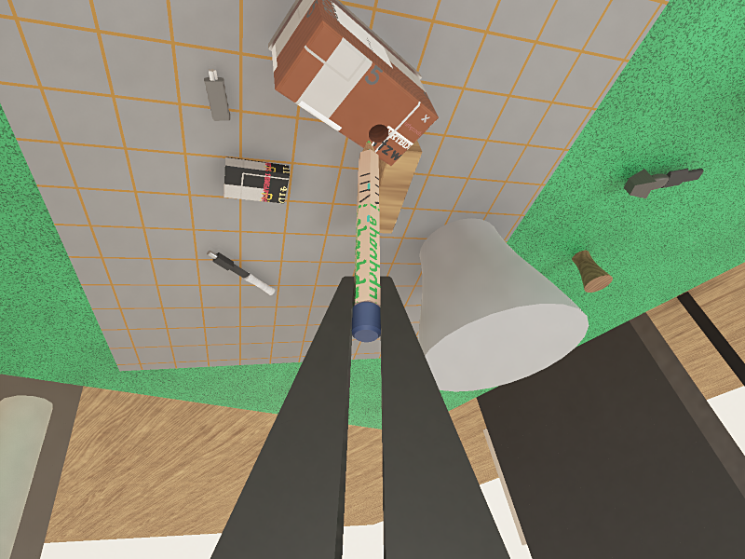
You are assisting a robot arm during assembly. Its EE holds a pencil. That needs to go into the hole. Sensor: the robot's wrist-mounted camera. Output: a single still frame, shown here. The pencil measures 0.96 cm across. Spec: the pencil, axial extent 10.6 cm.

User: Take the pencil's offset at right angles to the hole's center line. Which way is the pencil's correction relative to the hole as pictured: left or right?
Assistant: Right
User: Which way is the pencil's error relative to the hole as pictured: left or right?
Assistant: Left
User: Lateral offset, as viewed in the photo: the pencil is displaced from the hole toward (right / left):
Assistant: Left
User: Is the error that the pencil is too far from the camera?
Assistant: No
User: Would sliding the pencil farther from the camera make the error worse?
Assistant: No
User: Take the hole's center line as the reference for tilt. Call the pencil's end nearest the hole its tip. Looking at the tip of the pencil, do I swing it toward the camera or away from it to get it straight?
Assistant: Toward
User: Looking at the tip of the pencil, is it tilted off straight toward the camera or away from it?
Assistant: Away
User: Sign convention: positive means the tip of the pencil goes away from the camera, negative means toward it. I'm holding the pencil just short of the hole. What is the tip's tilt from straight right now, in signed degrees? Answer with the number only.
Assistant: 4
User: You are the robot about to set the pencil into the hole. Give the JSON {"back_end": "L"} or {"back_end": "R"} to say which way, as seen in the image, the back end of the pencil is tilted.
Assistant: {"back_end": "L"}
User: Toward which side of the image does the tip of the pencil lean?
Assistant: Right
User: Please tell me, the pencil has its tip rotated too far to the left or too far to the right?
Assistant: Too far to the right.
